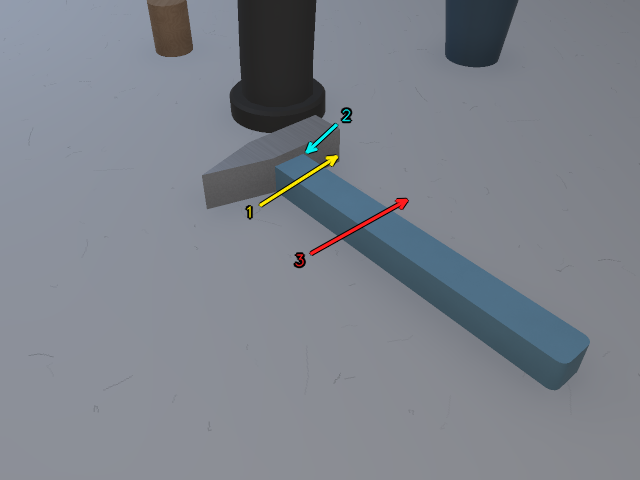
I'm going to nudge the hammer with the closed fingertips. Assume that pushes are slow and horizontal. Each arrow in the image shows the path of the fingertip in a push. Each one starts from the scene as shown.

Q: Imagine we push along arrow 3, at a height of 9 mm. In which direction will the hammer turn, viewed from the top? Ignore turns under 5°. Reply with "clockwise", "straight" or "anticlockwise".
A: anticlockwise

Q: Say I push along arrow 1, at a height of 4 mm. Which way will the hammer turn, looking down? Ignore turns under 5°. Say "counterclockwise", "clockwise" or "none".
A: counterclockwise
